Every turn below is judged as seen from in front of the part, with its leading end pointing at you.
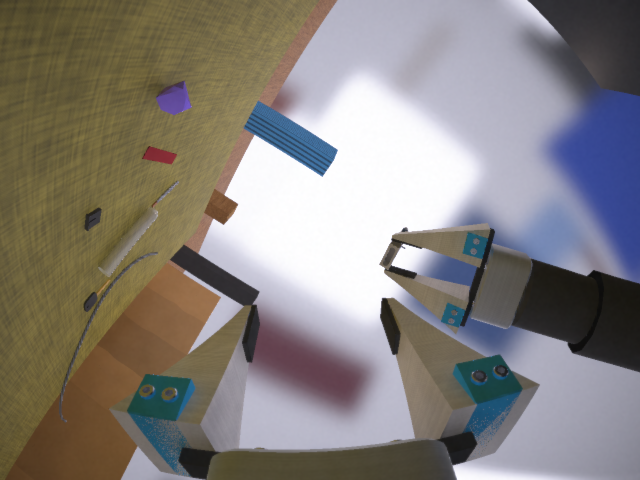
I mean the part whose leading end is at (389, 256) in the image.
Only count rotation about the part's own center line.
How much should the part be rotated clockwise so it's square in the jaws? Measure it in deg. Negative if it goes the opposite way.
-15

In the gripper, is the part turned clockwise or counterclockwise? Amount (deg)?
15 degrees clockwise
